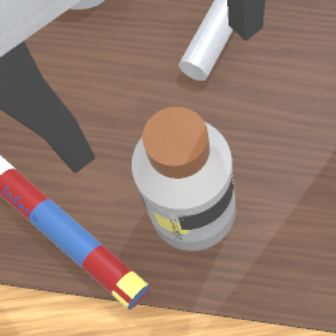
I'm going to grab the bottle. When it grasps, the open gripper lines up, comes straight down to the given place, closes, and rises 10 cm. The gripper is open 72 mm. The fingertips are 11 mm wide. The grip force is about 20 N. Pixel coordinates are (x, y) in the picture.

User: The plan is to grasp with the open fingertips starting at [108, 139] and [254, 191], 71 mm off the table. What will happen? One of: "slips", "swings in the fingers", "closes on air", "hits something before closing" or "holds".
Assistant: holds
